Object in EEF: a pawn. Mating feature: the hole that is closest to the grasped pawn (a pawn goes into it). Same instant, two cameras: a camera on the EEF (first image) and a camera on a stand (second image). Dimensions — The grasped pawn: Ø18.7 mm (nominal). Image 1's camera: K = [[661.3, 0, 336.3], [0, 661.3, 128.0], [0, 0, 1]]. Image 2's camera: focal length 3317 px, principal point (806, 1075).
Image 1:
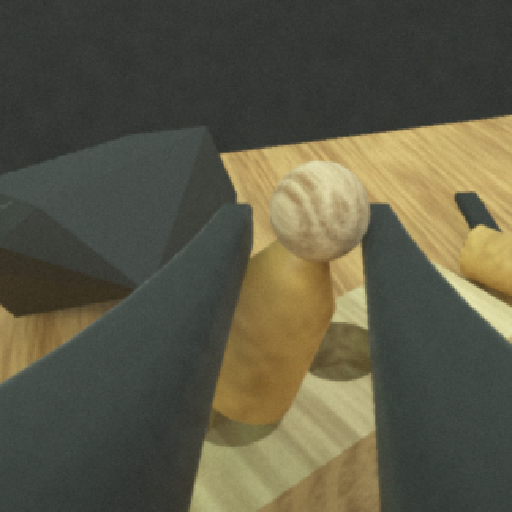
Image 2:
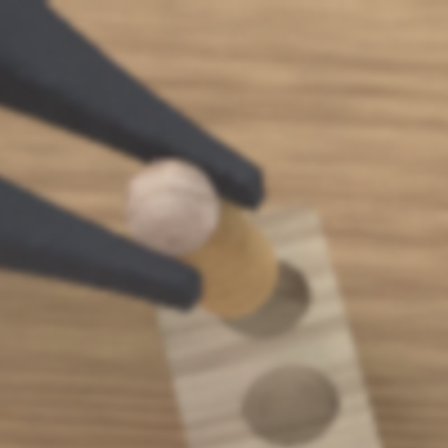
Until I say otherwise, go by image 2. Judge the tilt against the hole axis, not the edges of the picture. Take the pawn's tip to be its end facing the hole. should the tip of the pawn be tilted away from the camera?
no
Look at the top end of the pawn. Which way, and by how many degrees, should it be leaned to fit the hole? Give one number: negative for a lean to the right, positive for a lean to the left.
-12°
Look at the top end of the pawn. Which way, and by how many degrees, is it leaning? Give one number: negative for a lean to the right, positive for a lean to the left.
+12°
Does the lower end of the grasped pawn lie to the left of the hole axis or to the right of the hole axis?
Left
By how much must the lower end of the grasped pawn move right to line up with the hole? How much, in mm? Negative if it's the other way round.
+4.6
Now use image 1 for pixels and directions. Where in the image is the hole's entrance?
(237, 407)
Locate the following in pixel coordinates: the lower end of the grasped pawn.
(245, 385)
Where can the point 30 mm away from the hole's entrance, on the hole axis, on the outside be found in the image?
(231, 279)
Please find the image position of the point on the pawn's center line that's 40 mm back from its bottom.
(322, 205)
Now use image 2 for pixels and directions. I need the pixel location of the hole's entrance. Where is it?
(263, 297)
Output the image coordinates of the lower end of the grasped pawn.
(232, 271)
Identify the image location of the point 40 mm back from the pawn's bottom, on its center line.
(169, 206)
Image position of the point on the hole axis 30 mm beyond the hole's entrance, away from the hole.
(239, 203)
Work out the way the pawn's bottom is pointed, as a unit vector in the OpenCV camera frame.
[0.12, 0.06, 0.99]
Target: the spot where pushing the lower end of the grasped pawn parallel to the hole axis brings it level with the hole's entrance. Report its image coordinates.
(239, 299)
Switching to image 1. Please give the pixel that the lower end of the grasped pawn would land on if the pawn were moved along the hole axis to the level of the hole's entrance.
(247, 423)
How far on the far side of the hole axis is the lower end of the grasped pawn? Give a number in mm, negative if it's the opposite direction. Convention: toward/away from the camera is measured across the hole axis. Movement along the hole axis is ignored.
-4.4
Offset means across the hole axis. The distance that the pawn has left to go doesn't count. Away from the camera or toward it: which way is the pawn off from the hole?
toward
